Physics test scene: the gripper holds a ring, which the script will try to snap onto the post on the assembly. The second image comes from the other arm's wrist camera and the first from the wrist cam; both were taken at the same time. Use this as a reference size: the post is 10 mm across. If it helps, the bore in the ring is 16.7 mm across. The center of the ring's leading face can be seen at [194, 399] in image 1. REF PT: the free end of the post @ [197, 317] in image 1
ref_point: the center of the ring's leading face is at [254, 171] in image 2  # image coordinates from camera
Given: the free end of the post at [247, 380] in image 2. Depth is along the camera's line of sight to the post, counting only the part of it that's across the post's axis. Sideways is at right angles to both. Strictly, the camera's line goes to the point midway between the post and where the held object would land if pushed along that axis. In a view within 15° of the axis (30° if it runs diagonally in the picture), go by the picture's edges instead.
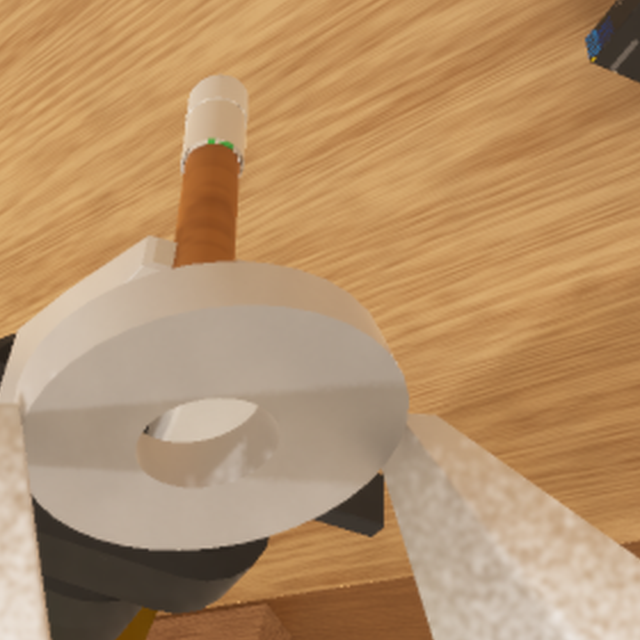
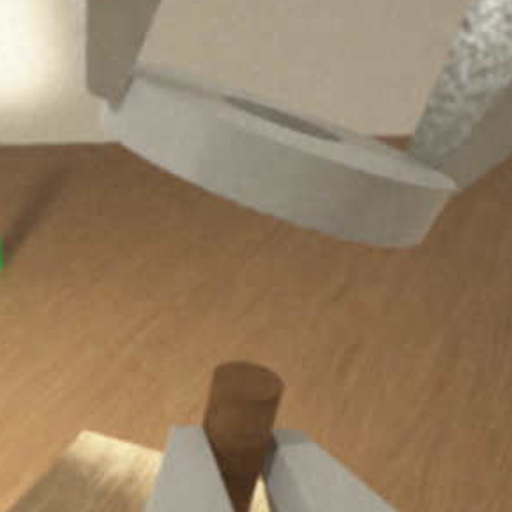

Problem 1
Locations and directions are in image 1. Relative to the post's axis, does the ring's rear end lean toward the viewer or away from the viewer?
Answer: Away
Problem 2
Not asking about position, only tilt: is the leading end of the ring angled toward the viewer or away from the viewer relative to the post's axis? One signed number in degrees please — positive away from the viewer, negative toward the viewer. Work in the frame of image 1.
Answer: -2.7
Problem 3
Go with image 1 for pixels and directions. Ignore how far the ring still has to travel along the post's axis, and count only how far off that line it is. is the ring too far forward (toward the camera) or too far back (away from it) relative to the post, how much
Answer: too far forward, 10 mm
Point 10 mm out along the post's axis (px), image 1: [193, 361]
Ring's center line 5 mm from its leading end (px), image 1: [202, 430]
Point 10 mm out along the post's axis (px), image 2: [262, 320]
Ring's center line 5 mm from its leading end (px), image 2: [271, 135]
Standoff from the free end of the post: 28 mm
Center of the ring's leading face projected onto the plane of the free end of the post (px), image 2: [218, 344]
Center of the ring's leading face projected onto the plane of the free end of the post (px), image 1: [206, 266]
